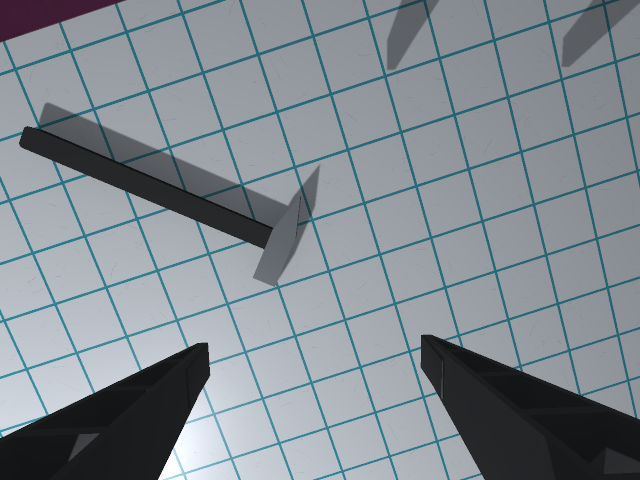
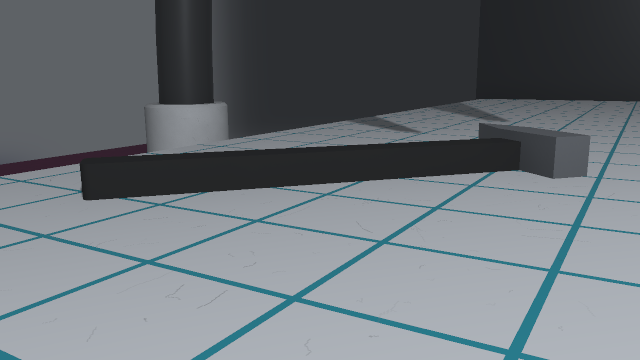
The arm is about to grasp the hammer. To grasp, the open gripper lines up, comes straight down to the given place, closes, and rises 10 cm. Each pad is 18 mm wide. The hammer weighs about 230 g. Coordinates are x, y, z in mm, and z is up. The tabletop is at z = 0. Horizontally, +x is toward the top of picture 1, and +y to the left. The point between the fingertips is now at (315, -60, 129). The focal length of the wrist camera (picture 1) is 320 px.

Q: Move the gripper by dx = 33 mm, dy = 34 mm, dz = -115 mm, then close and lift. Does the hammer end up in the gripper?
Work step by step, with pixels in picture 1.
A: Open fingertips: (210, 256) and (337, 253)
Their height above the table: 14 mm
Way in: clear.
The fingers overlap it by 6 mm from their tips.
Width at the pads: 31 mm
Once gripped, the pads press on it about 20° from head-on.
Weight: about 230 g
Center of mass: (260, 238), 18 mm horizontally from the middle of where it's gripped
The pads can hold that.
Answer: Yes.
